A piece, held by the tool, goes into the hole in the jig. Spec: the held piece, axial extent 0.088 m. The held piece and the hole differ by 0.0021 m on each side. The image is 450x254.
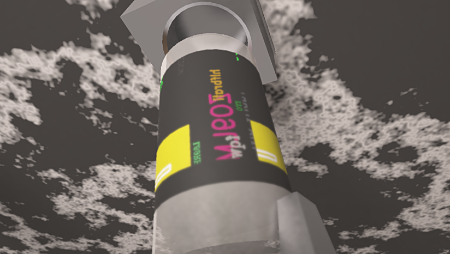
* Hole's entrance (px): (207, 48)
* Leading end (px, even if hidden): (209, 72)
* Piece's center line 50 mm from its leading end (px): (221, 179)
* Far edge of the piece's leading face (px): (202, 101)
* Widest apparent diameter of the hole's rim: 83 px
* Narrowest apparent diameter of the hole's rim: 75 px
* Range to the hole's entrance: 15.4 cm
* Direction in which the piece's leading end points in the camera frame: [-0.12, -0.79, 0.61]
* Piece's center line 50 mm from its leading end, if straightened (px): (192, 165)
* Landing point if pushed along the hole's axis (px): (216, 35)

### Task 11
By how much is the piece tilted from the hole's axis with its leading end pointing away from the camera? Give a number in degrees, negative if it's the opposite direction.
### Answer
-7

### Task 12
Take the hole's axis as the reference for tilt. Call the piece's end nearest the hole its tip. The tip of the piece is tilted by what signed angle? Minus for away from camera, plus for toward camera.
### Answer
+7°

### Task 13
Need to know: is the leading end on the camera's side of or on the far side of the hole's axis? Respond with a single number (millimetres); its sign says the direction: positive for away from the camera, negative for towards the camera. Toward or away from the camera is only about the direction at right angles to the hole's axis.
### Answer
-8.5

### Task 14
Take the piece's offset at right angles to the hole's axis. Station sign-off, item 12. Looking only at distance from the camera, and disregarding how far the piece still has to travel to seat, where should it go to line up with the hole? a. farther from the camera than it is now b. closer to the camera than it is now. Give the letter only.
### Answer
a

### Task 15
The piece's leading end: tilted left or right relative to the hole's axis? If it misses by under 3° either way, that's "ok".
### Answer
Left
